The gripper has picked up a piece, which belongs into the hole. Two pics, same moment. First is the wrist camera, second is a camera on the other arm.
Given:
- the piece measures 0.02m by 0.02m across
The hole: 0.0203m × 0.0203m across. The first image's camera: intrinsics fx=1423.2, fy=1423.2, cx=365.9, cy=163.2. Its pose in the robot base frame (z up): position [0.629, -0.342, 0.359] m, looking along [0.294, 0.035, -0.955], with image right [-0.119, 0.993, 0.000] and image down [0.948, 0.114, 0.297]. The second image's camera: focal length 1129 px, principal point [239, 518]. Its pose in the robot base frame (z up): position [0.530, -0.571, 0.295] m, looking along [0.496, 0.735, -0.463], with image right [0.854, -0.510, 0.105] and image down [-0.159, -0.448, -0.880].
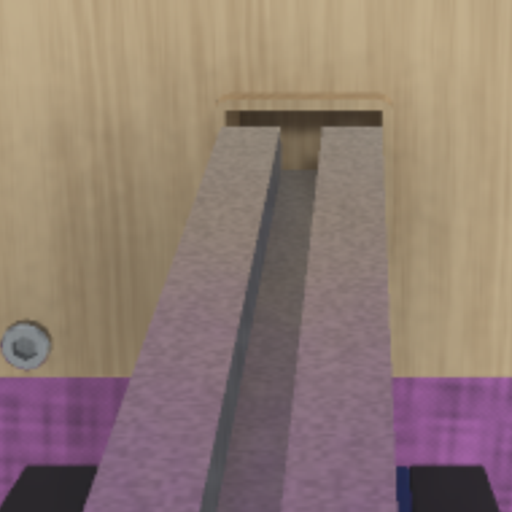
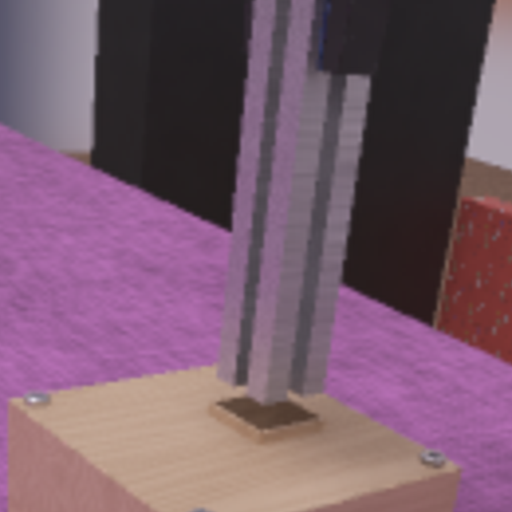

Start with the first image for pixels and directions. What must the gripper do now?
It's lined up and straight, so slide it straight in.

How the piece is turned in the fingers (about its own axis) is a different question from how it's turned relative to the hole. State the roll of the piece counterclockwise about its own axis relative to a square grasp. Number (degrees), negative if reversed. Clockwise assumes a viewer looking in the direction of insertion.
0

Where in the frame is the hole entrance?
[304, 185]

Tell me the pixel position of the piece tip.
[302, 203]

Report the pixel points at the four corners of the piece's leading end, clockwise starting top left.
[221, 126], [382, 126], [381, 276], [225, 276]

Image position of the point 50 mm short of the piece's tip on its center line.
[279, 377]

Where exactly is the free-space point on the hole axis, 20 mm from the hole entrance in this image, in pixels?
[297, 238]

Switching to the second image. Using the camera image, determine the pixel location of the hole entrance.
[266, 410]

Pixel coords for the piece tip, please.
[269, 385]

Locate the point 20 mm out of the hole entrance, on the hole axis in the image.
[275, 337]

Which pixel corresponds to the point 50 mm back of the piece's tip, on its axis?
[294, 190]

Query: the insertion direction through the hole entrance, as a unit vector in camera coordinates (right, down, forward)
[-0.11, 0.88, 0.46]

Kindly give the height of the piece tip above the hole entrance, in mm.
7.0 mm

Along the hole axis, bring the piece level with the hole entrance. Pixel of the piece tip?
[266, 410]

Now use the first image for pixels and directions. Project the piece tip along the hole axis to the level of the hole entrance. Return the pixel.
[304, 185]
